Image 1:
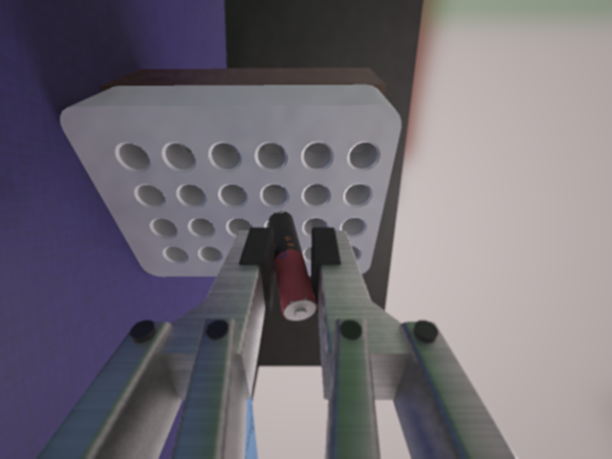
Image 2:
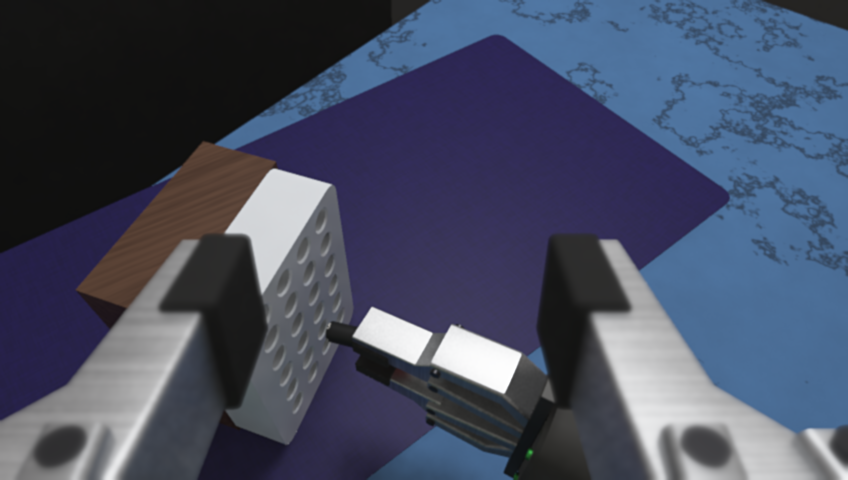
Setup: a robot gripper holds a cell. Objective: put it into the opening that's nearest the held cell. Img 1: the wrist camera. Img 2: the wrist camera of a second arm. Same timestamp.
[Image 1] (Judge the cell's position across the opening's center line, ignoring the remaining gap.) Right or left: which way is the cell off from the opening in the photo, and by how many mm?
Right, 3.9 mm

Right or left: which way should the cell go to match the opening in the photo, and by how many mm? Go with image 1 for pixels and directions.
Left, 3.9 mm

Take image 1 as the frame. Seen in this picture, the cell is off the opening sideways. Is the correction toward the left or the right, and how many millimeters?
Toward the left, 3.9 mm

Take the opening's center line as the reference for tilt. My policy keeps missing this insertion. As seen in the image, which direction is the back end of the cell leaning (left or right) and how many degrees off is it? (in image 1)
Right, 11.0 degrees

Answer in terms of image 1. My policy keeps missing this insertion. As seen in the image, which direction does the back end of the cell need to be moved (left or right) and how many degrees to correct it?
Left, 11.0 degrees

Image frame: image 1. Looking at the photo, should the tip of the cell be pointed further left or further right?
It should be pointed further right.

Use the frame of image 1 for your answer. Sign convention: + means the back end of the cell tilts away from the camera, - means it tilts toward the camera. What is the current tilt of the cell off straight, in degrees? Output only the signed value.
-2.4

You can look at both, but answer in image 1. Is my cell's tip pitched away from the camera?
Yes.
